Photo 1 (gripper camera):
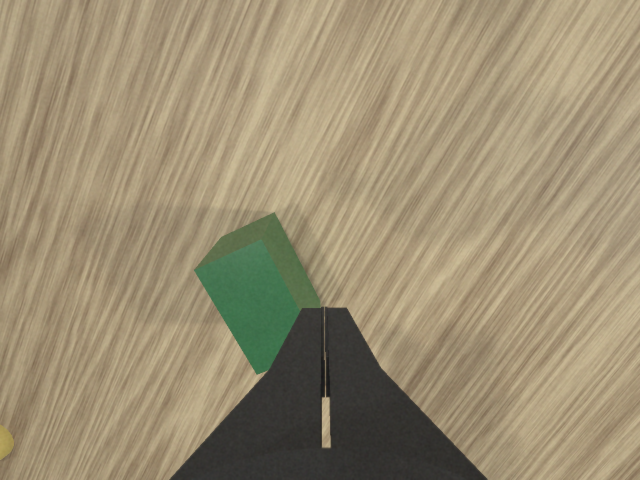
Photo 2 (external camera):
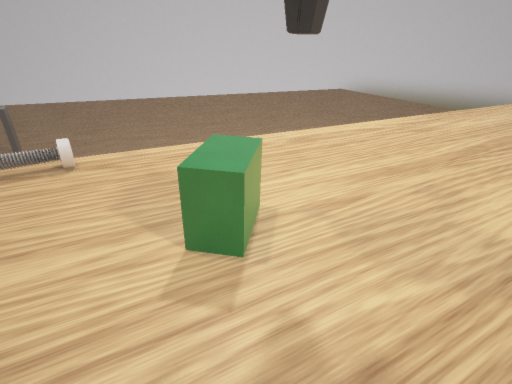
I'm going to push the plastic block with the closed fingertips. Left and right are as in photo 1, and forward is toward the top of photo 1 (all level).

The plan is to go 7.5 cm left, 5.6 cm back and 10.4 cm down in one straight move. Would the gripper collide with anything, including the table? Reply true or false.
true
